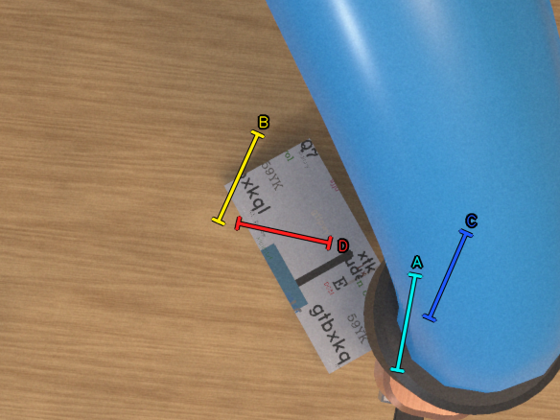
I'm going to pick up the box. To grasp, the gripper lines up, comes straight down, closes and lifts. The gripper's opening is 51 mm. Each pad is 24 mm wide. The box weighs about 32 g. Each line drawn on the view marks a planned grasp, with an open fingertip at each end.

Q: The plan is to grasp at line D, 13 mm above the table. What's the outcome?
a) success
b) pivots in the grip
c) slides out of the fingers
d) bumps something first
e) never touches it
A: d
